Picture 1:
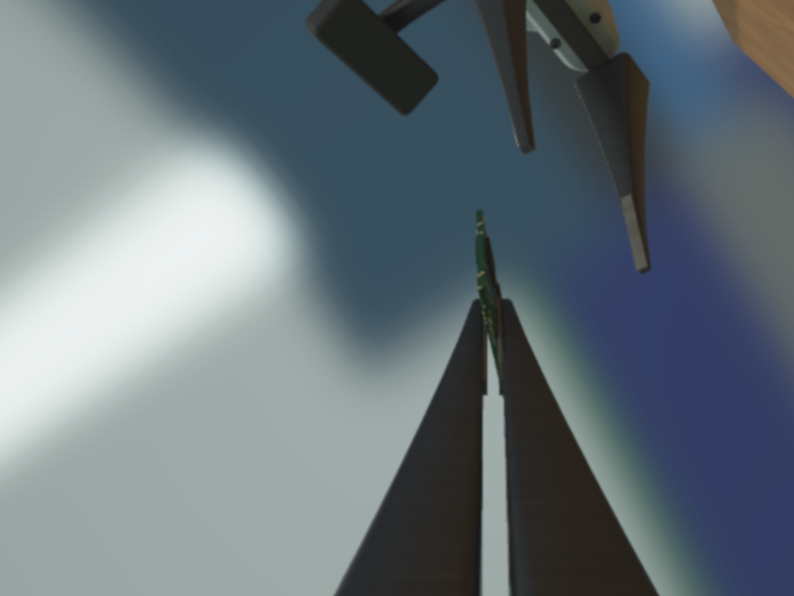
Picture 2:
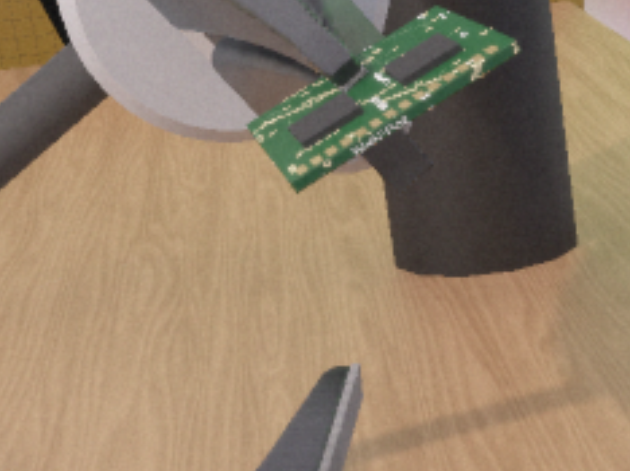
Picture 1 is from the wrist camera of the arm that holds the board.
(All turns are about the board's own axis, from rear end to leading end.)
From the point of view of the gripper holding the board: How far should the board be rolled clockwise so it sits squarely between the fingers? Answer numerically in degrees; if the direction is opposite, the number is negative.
10
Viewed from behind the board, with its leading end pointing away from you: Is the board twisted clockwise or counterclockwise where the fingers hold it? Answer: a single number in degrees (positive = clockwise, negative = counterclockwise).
-10
